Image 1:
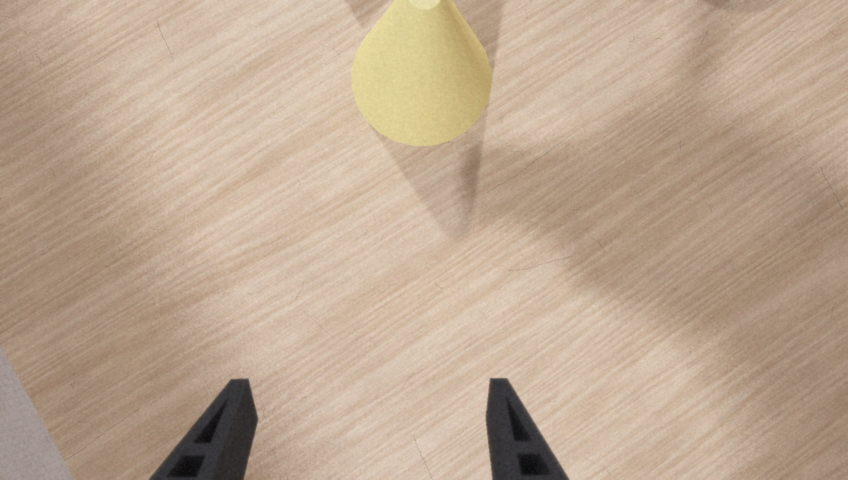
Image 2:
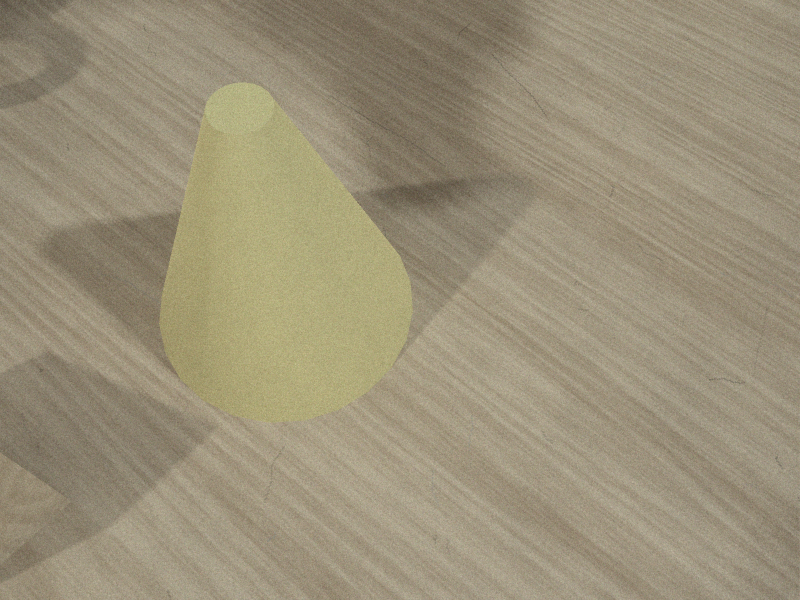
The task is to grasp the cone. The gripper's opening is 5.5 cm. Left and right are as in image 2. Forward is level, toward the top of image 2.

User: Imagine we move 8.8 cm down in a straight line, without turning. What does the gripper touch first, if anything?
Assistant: Nothing
